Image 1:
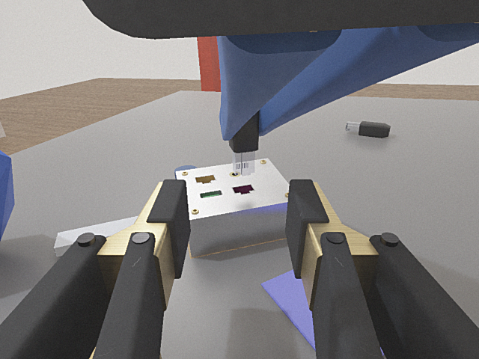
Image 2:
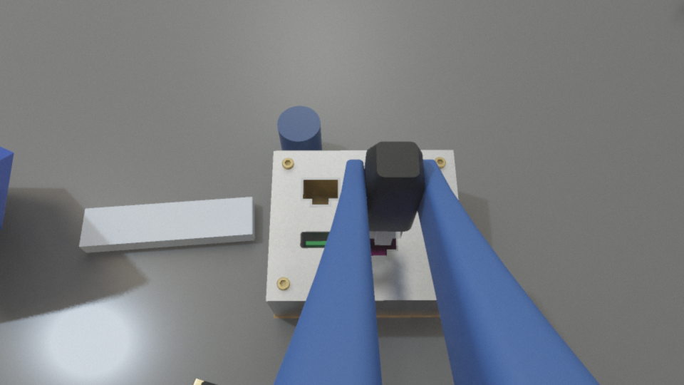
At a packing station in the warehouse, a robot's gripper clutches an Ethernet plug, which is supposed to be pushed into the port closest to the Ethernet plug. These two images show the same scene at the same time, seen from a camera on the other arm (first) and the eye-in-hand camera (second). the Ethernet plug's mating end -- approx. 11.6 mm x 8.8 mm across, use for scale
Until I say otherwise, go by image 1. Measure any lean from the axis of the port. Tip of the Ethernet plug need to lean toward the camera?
No
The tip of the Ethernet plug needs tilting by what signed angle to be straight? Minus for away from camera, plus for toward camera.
-3°
